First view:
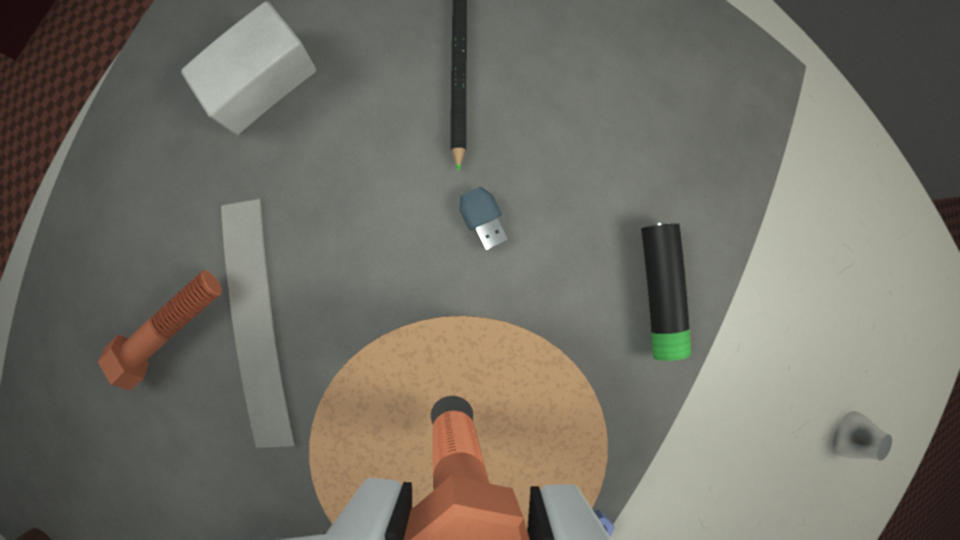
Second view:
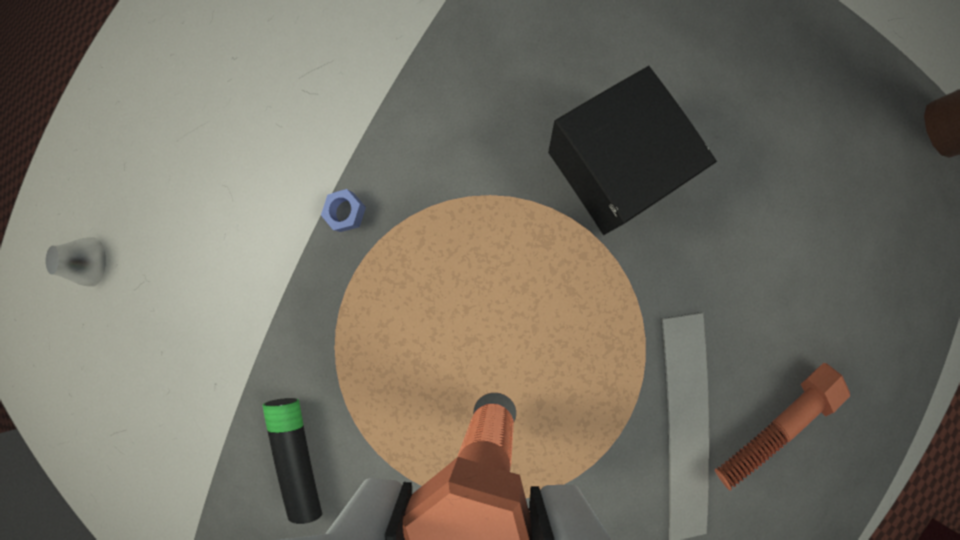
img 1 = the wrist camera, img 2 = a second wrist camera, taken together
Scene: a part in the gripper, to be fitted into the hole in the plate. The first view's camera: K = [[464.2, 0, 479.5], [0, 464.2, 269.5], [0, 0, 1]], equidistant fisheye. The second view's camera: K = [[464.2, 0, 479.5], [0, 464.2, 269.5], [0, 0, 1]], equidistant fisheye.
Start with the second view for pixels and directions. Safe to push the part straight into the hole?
Yes. It's lined up and straight, so slide it straight in.
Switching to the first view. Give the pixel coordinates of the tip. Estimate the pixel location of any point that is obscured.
(453, 429)
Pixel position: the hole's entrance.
(452, 416)
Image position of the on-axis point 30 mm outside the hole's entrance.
(455, 442)
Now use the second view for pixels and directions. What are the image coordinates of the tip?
(492, 423)
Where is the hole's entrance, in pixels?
(494, 413)
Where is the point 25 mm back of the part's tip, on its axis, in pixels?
(487, 446)
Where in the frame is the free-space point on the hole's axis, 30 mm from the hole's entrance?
(489, 437)
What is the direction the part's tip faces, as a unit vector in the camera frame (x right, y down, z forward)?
[0.09, 0.02, 1.00]
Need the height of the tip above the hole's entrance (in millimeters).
15
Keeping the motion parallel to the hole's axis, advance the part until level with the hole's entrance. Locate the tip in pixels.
(494, 412)
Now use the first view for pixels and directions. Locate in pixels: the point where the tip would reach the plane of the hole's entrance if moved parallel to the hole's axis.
(452, 417)
